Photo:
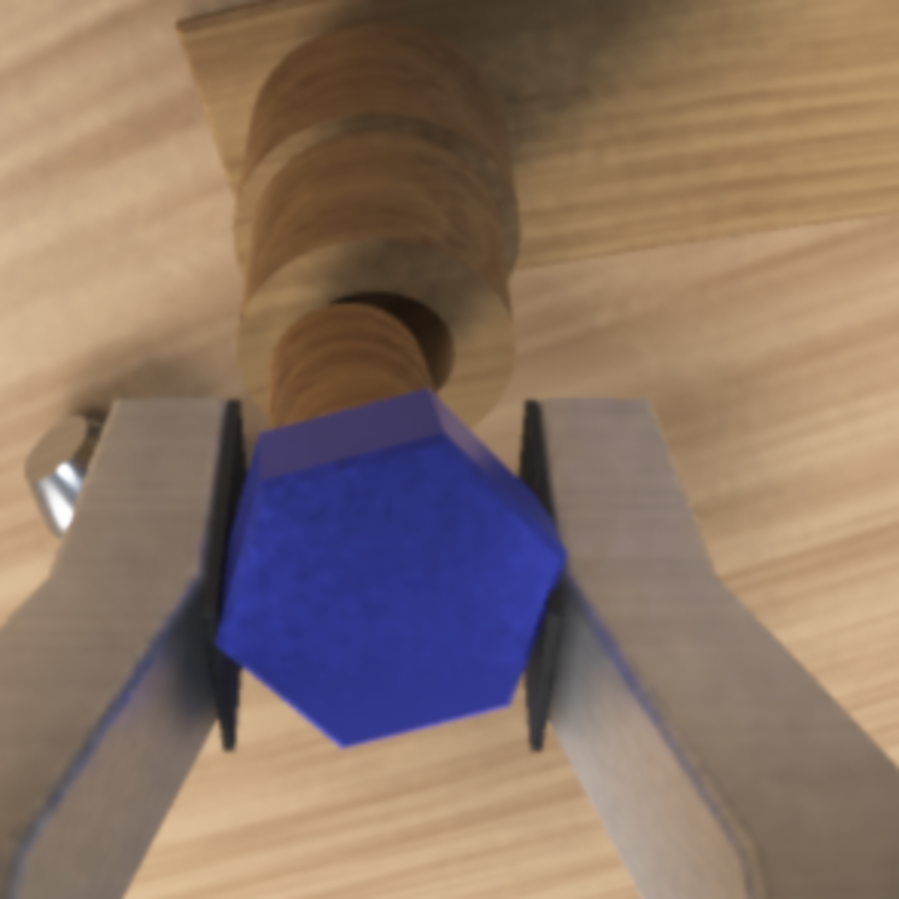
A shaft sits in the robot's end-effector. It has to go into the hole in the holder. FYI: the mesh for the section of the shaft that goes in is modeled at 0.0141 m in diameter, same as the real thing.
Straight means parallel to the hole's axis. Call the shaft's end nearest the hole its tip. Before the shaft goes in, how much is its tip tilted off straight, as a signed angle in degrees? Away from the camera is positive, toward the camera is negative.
+21°
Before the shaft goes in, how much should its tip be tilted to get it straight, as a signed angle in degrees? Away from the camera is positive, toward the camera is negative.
-21°
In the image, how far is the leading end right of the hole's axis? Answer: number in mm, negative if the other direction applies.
-2.7
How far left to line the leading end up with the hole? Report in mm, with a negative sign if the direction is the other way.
-2.7
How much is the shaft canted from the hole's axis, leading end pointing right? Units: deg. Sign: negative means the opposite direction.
-4
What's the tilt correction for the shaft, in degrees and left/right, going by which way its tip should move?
4° right
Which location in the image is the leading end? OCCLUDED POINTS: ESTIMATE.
(345,375)
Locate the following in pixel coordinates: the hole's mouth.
(376,355)
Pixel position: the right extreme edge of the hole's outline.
(455,357)
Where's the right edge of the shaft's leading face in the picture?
(409,375)
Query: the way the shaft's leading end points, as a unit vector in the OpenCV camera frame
[-0.09, -0.43, 0.90]
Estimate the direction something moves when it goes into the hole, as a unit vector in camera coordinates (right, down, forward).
[0.00, -0.73, 0.69]
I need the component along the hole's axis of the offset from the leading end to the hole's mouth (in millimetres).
3.6
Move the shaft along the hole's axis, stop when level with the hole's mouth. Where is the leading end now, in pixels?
(346,351)
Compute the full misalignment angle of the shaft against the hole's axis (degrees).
22
